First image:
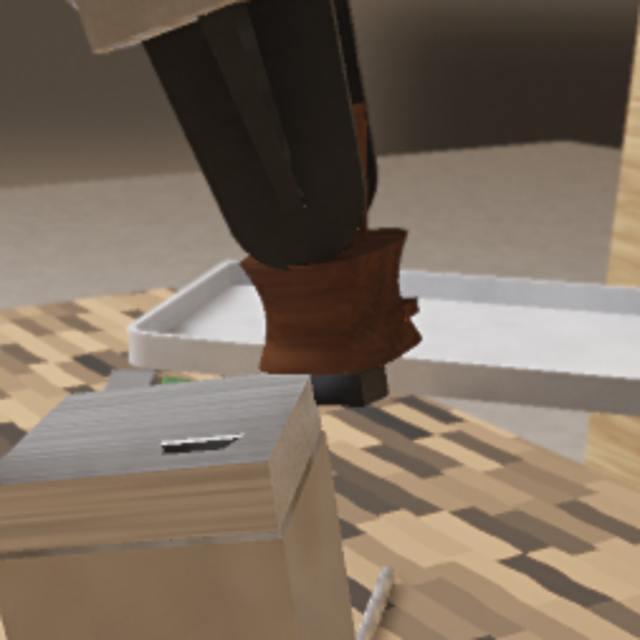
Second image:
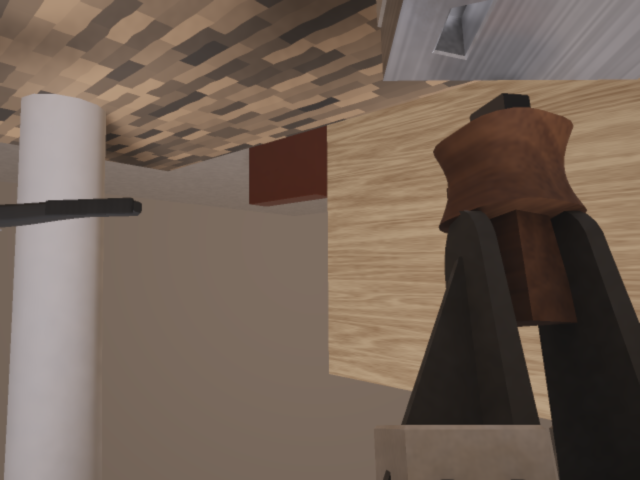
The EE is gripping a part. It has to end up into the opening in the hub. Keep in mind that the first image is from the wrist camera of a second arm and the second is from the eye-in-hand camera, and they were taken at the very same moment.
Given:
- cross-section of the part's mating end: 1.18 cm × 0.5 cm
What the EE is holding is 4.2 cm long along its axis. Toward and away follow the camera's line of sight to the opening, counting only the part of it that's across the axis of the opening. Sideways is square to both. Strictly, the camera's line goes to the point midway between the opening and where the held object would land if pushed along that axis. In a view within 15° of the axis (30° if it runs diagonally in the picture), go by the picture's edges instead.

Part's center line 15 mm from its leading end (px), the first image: (332, 305)
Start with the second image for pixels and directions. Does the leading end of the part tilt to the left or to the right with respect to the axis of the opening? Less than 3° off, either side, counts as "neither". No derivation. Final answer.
neither
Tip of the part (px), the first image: (348, 401)
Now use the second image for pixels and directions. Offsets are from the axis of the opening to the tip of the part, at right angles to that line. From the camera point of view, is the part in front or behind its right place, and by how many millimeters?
Behind, 24.6 mm
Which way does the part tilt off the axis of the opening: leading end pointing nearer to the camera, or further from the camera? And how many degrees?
1° further
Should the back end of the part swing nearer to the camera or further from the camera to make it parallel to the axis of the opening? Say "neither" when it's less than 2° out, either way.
neither
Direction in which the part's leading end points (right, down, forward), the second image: [0.00, -0.97, 0.26]
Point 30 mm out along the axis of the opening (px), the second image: (479, 223)
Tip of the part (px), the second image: (494, 106)
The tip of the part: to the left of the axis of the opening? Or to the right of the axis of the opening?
Right
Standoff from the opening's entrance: 0.3 mm
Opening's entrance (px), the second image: (460, 32)
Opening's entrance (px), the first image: (197, 445)
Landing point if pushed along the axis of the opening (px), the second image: (494, 105)
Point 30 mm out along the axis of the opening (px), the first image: (159, 241)
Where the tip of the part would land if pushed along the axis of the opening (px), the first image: (348, 402)
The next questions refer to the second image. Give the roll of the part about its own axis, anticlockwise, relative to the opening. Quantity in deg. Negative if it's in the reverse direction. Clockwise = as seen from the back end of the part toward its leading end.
-24
